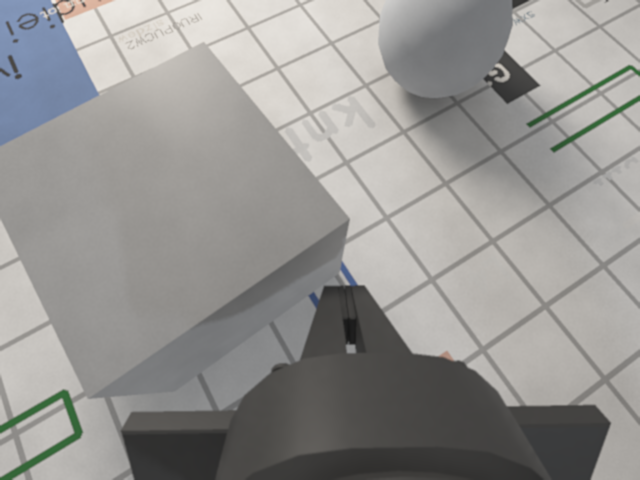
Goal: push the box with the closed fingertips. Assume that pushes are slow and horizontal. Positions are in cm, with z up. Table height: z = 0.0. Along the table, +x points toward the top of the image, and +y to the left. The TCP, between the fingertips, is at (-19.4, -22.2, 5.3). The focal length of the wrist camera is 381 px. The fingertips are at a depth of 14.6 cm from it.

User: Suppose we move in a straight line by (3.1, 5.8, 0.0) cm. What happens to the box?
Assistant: It slides along with almost no turn.
